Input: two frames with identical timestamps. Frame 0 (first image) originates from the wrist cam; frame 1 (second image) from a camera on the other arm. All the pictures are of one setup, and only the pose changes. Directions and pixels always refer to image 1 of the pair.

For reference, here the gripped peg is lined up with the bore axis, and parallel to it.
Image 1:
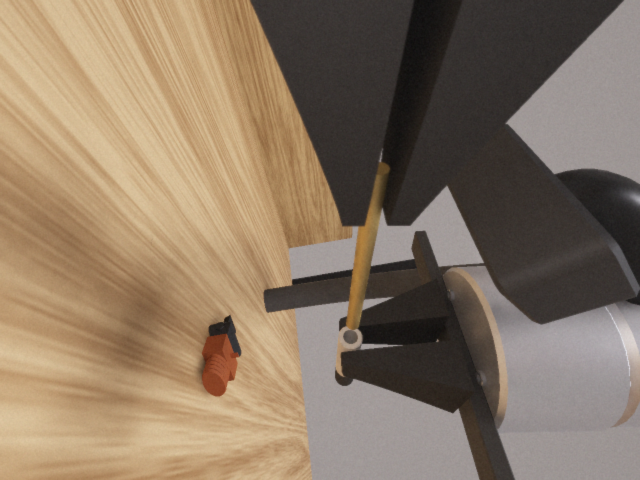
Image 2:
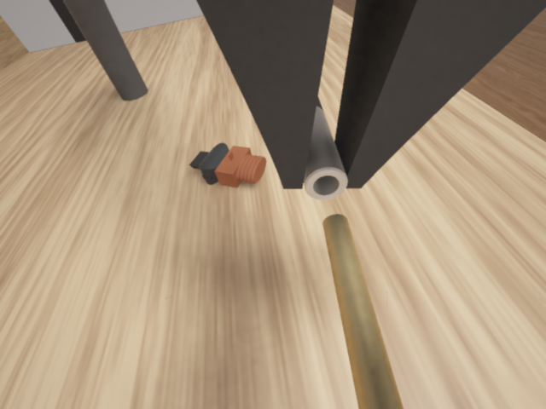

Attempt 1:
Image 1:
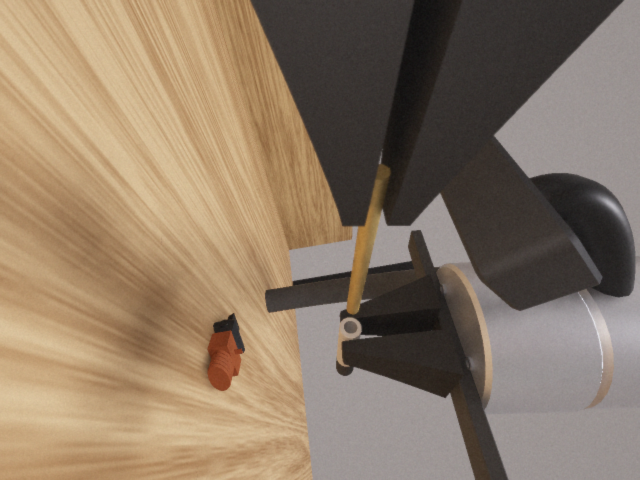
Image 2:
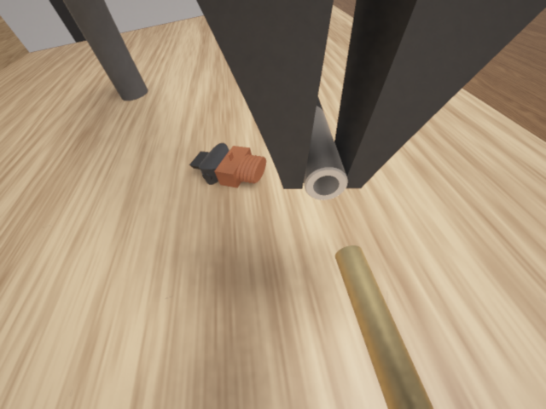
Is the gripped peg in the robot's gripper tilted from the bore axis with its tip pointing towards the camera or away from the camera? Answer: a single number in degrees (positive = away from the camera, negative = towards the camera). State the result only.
7
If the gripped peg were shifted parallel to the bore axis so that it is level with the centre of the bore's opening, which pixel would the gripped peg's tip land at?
(349, 329)
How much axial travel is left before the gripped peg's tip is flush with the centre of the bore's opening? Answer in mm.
18.1 mm

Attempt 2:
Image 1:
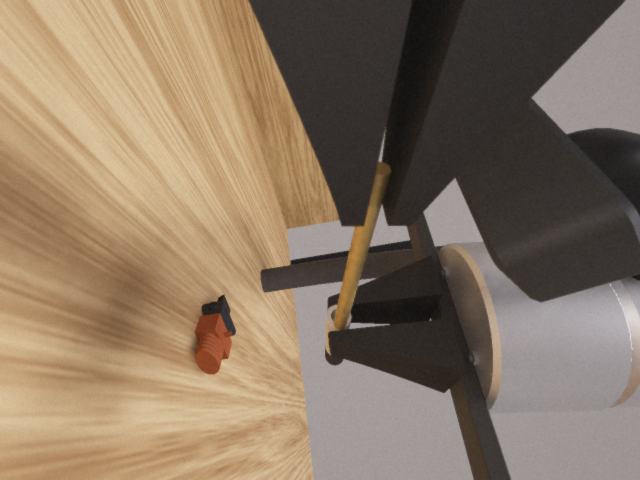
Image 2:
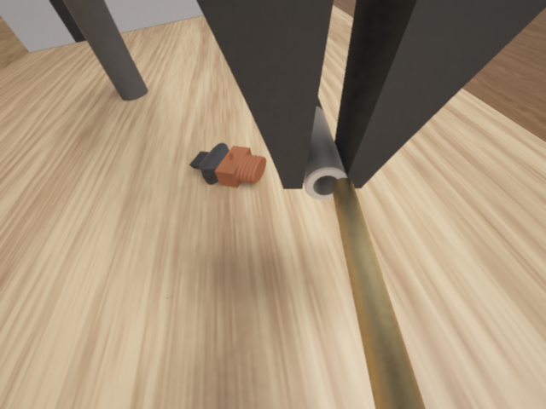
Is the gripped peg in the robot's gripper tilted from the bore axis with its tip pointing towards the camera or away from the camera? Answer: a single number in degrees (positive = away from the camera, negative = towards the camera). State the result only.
-4
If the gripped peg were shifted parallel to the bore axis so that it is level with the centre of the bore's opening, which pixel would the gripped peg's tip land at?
(339, 324)
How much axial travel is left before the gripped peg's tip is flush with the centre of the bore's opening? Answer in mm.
0.6 mm

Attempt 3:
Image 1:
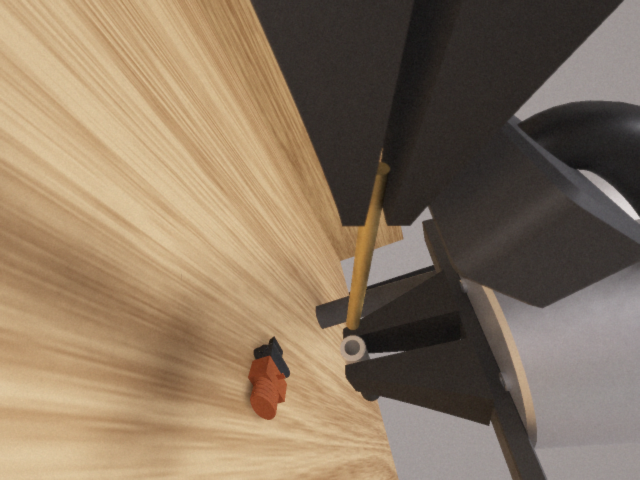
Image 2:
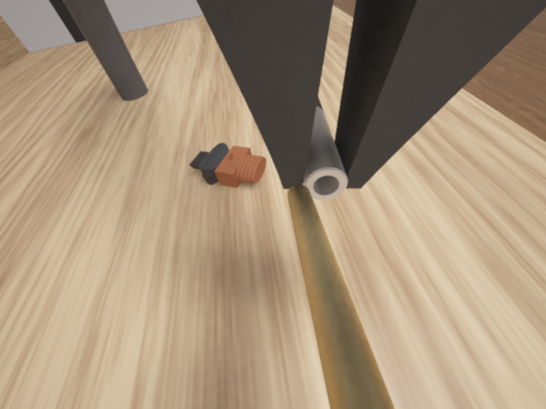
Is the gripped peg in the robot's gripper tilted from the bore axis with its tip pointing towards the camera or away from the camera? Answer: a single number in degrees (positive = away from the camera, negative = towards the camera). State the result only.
7
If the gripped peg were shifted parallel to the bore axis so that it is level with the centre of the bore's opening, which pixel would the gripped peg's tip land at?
(355, 329)
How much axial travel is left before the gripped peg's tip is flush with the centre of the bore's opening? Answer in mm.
4.8 mm

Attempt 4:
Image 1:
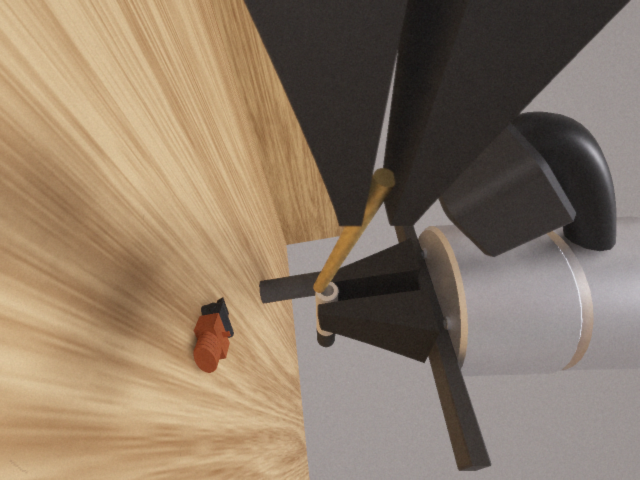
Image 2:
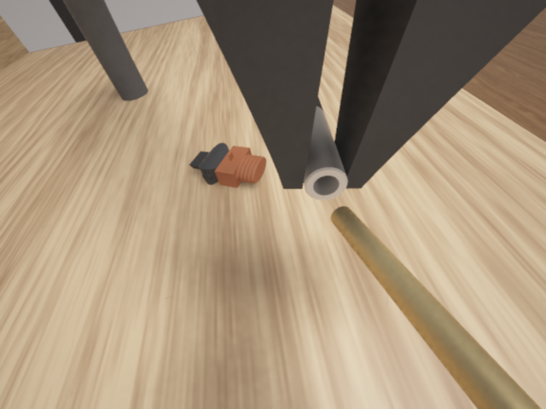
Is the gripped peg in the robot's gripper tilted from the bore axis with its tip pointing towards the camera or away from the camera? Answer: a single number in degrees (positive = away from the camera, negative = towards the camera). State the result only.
15
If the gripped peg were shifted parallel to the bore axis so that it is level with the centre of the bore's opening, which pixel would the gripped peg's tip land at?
(319, 295)
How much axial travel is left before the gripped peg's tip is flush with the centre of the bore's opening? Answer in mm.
6.3 mm
